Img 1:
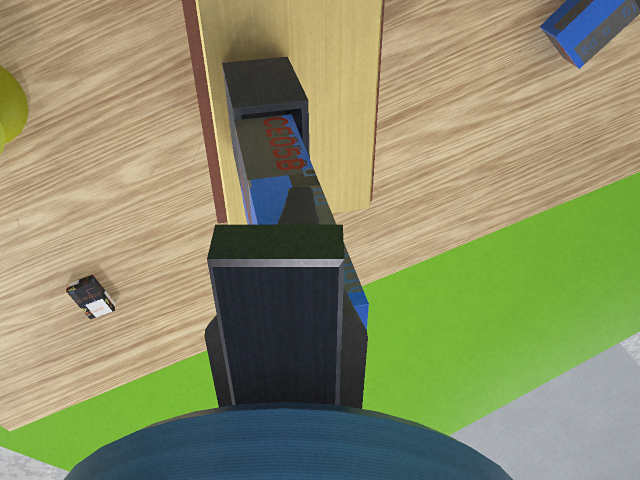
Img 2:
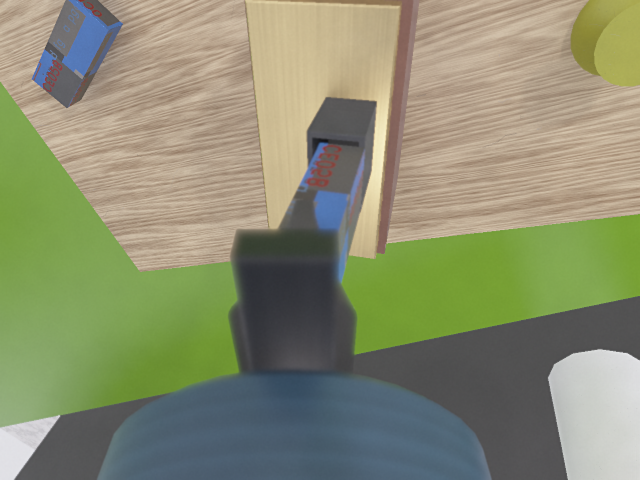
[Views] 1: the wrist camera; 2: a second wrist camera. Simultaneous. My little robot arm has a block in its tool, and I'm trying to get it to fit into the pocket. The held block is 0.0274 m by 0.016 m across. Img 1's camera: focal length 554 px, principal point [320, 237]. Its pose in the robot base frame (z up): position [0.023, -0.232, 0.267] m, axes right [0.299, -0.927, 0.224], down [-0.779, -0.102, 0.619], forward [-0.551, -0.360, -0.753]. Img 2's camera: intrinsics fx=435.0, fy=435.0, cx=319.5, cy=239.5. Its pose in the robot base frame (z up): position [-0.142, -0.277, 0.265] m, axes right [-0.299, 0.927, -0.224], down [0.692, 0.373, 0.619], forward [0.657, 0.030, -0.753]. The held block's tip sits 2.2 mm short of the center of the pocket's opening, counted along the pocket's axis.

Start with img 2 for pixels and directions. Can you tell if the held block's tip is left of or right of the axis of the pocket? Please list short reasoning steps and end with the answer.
Leading end at [341, 178], pocket at [334, 174]
Gap along the axis ≈ 2.2 mm
Pushed straight in, it lands at [342, 175]
Its miss has a component of 7.6 px right
Scale that way ≈ 2.66 px/mm
Offset = 7.6 / 2.66 = 2.9 mm
Answer: right
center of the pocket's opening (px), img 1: [274, 155]
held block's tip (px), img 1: [266, 159]
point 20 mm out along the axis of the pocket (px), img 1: [286, 193]
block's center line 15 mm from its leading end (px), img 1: [274, 188]
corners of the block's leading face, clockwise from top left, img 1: [233, 120], [291, 114], [294, 194], [242, 201]
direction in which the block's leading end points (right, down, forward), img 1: [-0.22, -0.62, 0.75]
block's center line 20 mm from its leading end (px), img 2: [330, 209]
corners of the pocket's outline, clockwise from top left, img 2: [312, 137], [359, 141], [355, 208], [313, 202]
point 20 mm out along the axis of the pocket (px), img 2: [323, 203]
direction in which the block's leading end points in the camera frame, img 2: [0.22, -0.62, 0.75]
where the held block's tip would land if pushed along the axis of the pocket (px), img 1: [265, 156]

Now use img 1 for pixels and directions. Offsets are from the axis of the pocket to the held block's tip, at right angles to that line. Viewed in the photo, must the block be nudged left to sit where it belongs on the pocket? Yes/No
No
